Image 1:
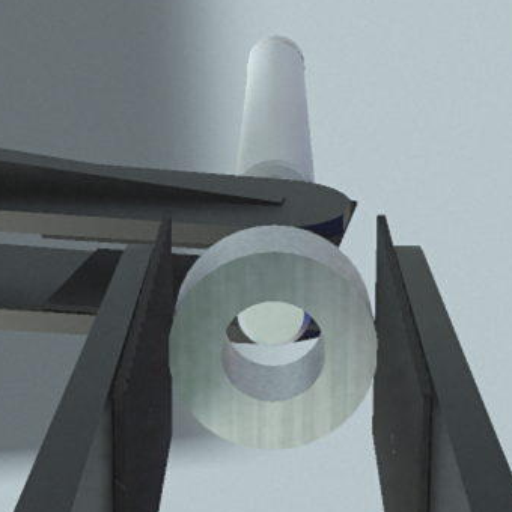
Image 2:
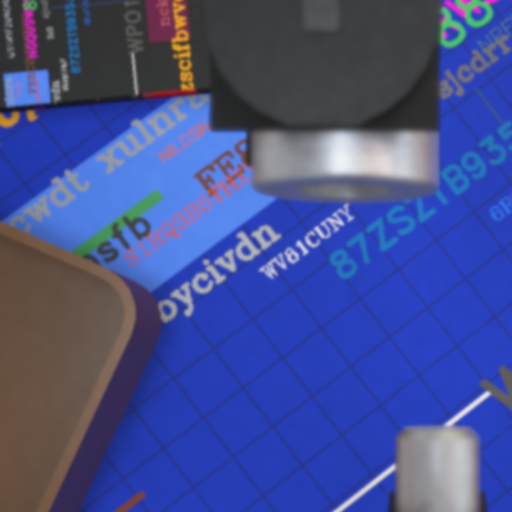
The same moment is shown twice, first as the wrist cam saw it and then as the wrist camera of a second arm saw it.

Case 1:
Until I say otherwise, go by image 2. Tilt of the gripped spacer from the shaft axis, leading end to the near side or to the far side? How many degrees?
0 degrees
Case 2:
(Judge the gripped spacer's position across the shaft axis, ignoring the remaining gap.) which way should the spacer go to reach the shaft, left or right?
right
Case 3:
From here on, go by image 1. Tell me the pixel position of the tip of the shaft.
(274, 314)
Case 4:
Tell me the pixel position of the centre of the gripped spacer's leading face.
(273, 318)
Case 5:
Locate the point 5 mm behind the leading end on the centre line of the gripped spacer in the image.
(273, 340)
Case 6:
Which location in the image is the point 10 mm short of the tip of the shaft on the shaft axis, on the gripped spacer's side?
(273, 352)
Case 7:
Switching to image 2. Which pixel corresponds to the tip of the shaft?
(437, 427)
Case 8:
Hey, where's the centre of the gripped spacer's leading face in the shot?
(345, 191)
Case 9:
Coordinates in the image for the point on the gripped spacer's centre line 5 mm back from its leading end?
(346, 140)
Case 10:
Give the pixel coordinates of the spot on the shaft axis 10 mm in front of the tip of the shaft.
(437, 324)
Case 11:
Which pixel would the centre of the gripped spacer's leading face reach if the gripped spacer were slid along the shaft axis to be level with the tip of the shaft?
(345, 427)
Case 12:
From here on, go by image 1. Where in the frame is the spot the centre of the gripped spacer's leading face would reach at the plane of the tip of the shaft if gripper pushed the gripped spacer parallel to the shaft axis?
(274, 237)
